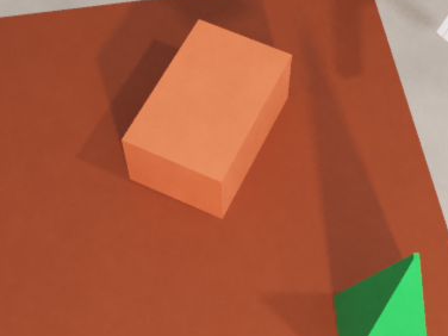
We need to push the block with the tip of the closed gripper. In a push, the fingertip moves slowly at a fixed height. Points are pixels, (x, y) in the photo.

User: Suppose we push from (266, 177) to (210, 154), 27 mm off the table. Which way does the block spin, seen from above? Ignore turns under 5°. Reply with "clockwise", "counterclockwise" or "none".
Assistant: clockwise

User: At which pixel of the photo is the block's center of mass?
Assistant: (210, 117)
